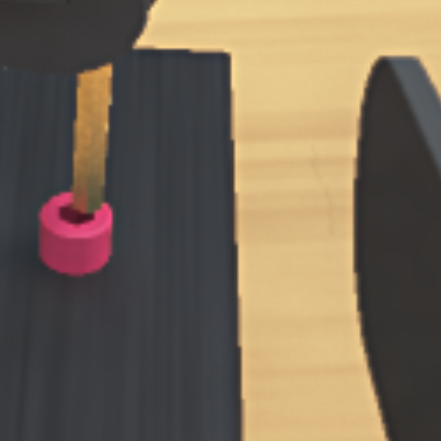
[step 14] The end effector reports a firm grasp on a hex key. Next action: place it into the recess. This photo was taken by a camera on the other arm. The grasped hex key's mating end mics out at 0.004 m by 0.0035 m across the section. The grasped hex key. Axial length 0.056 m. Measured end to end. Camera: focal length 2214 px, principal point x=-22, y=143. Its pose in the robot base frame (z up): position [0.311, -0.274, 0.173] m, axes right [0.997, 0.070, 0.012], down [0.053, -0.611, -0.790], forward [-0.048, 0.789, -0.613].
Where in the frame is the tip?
x=87, y=204

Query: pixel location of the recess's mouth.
x=76, y=212

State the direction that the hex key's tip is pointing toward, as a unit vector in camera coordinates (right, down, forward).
[-0.01, 0.76, 0.65]

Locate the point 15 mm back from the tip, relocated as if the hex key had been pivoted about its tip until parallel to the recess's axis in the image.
x=93, y=98

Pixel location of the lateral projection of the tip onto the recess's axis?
x=76, y=203

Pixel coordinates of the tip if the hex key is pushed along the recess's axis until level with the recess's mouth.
x=86, y=212

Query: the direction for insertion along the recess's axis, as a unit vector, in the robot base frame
[0.00, 0.00, -1.00]

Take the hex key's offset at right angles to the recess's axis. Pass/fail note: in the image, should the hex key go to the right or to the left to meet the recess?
To the left

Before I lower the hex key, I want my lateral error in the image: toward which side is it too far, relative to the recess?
The right.

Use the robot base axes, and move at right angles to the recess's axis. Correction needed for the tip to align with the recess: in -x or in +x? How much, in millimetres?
-x, 1.2 mm

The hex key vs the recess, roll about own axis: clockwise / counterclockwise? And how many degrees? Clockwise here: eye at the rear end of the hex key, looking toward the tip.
Hard to tell from this view: probably between 21° clockwise and 16° counterclockwise. A closer look or another angle would help.

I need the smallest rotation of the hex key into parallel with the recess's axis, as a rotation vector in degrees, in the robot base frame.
[-3, 0, 0]

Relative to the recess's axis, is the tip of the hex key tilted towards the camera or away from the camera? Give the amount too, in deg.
Away, 3°
